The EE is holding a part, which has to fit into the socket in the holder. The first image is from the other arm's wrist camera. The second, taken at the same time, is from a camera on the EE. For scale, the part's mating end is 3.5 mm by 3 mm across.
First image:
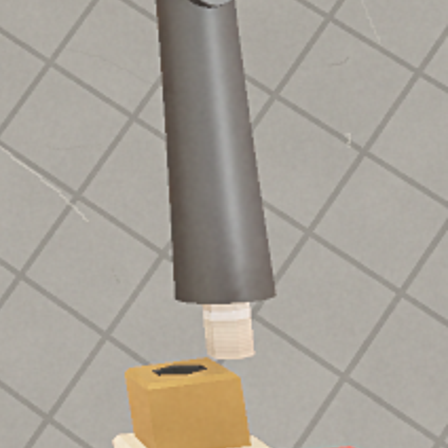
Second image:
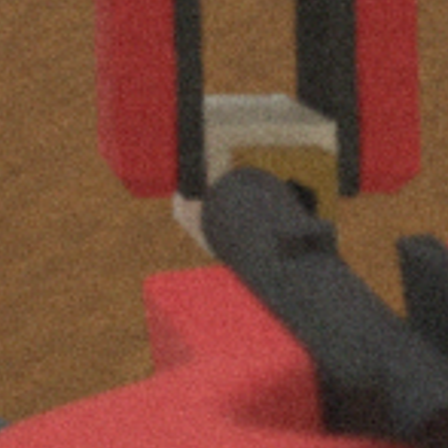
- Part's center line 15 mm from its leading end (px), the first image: (211, 165)
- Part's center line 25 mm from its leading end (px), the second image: (301, 283)
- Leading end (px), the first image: (230, 355)
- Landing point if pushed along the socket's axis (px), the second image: (238, 207)
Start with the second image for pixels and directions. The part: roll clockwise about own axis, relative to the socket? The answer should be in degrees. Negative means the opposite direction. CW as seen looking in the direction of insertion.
-6
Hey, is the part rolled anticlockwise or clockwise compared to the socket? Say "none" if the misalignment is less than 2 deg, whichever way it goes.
Anticlockwise
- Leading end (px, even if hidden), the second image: (240, 209)
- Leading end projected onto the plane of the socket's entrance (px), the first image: (231, 362)
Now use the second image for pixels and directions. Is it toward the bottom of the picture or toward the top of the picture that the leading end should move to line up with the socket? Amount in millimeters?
0 mm
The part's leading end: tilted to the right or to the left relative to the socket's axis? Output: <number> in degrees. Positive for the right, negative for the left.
3
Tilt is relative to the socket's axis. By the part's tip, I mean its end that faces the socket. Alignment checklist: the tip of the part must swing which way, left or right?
left
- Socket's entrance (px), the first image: (179, 369)
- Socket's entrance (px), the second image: (292, 205)
